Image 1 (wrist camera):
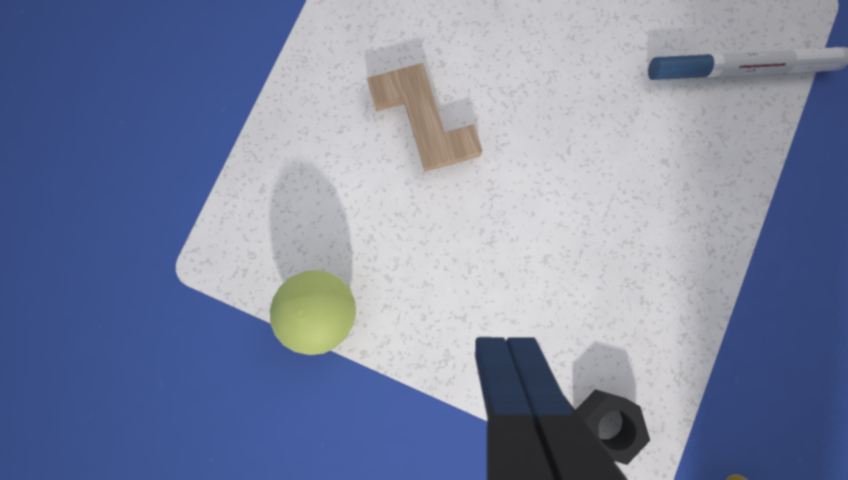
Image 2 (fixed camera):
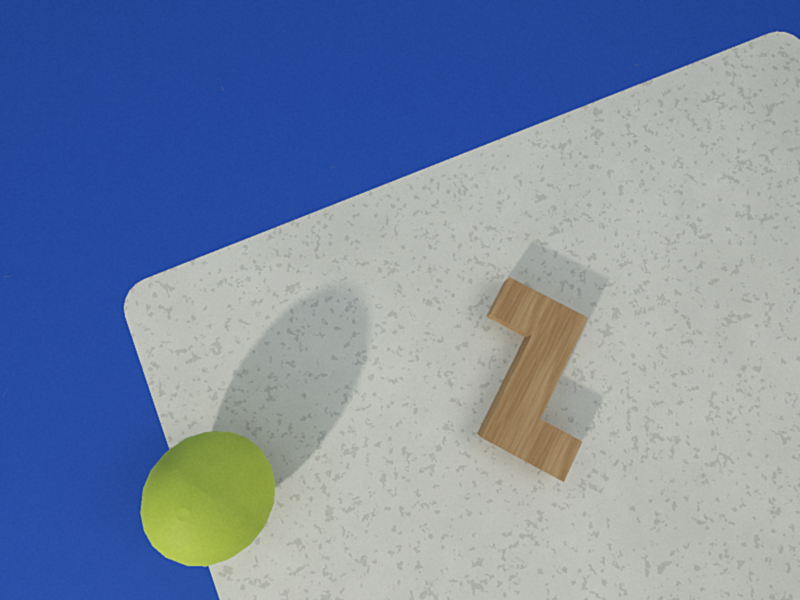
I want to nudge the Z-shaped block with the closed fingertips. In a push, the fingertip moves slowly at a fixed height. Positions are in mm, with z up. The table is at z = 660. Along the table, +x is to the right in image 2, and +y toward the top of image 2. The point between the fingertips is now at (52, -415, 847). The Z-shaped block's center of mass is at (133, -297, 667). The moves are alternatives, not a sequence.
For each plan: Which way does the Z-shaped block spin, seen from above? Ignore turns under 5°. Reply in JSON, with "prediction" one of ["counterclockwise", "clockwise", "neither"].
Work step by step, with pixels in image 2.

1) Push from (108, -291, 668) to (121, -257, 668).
Center of mass: (532, 376)
Path: (481, 365) to (506, 298)
Looking along the push, its line passes 26 mm left of the center of mass.
Pushing on the left turns it clockwise.
Answer: {"prediction": "clockwise"}

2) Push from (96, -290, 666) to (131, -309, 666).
Center of mass: (532, 376)
Path: (457, 363) to (527, 400)
Looking along the push, its line passes 12 mm right of the center of mass.
Pushing on the right turns it counterclockwise.
Answer: {"prediction": "counterclockwise"}

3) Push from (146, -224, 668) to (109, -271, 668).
Center of mass: (532, 376)
Path: (550, 235) to (482, 325)
Looking along the push, its line passes 35 mm right of the center of mass.
Pushing on the right turns it counterclockwise.
Answer: {"prediction": "counterclockwise"}

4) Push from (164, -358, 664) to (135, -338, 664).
Center of mass: (532, 376)
Path: (598, 503) to (537, 460)
Looking along the push, its line passes 33 mm left of the center of mass.
Pushing on the left turns it clockwise.
Answer: {"prediction": "clockwise"}

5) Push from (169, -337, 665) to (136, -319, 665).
Center of mass: (532, 376)
Path: (607, 457) to (539, 421)
Looking along the push, its line passes 18 mm left of the center of mass.
Pushing on the left turns it clockwise.
Answer: {"prediction": "clockwise"}
